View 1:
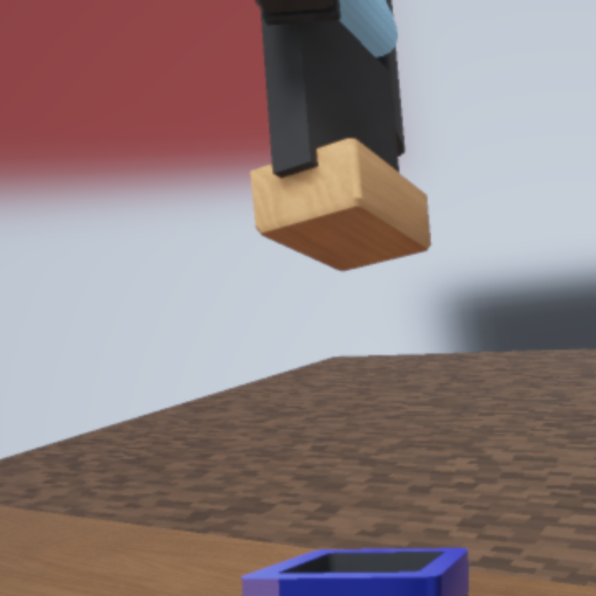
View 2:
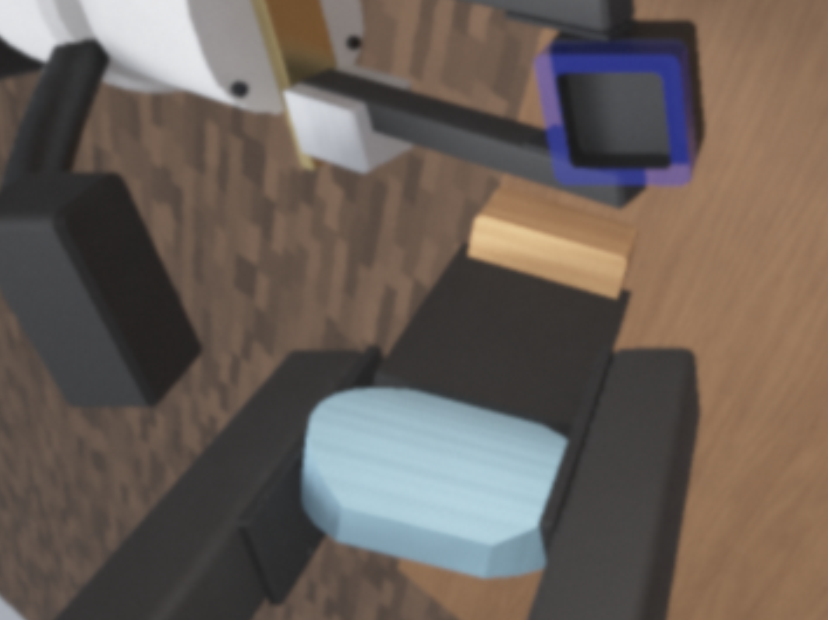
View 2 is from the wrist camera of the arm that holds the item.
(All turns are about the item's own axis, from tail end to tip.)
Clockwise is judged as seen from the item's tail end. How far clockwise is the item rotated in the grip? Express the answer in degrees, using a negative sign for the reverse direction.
20

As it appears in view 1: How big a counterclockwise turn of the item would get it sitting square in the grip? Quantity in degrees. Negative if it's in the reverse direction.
-20

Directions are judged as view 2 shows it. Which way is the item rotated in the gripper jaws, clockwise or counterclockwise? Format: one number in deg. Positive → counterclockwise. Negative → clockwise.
-20

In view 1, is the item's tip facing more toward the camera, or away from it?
toward
